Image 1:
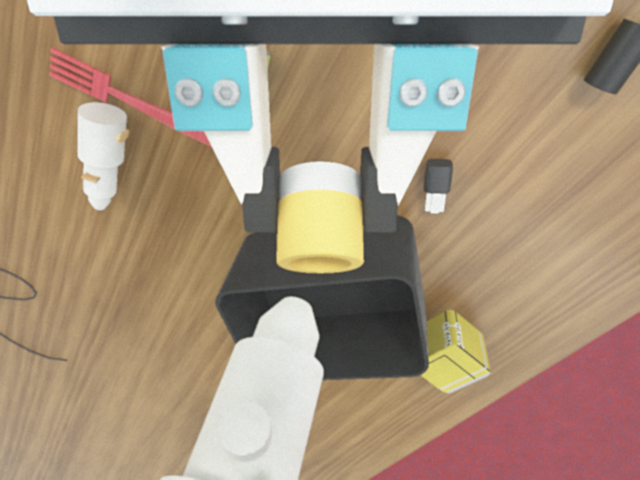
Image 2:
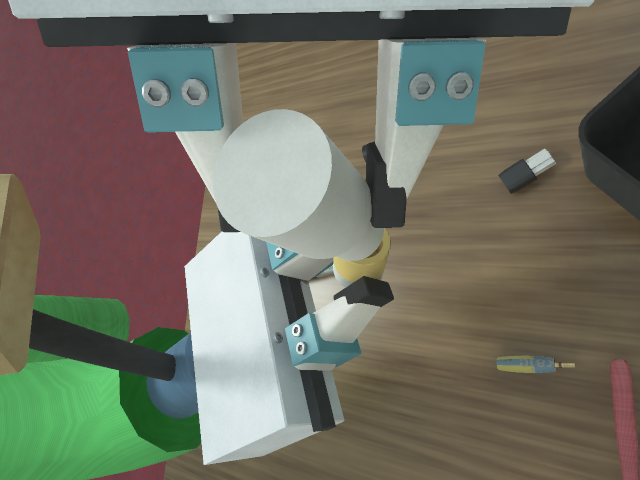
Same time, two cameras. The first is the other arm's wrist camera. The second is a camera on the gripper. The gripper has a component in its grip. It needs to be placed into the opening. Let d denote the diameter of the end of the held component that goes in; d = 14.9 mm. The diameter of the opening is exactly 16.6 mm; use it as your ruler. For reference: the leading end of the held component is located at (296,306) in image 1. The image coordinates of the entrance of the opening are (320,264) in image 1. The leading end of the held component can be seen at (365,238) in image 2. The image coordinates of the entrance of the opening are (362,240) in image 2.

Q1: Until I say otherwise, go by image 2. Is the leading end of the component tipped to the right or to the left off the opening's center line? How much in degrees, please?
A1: 17° right
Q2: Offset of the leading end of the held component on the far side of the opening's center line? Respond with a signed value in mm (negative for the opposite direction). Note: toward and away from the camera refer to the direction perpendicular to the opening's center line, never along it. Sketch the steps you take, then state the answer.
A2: Image 2: leading end at (365,238), opening at (362,240)
Image 1: leading end at (296,306), opening at (320,264)
Let g be the gap along the axis, d the offset away from image 2's camera, and s the offset to the right in image 2
s ≈ 1.0 mm
In image 2 it looks 0.8 mm out along the axis: 0.53 g + 0.85 d = 0.8
In image 1 it looks 10.7 mm out along the axis: 0.97 g + 0.09 d + 0.2 s = 10.7
Solving: g = 11.4 mm, d = -6.2 mm
So: -6.2
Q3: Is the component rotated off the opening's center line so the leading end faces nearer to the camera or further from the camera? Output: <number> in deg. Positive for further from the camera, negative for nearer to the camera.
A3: 24
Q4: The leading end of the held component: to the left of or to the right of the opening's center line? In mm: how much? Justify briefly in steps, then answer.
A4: Leading end at (365,238), opening at (362,240)
Gap along the axis ≈ 11.4 mm
Pushed straight in, it lands at (363,253)
Its miss has a component of 2.5 px to the right
Scale that way ≈ 2.52 px/mm
Offset = 2.5 / 2.52 = 1.0 mm
So: 1.0 mm right
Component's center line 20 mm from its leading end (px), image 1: (272,380)
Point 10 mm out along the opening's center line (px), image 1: (320,302)
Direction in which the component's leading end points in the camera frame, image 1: [0.23, -0.72, 0.66]
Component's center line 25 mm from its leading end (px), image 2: (344,224)
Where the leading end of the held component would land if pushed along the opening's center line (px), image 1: (297,262)
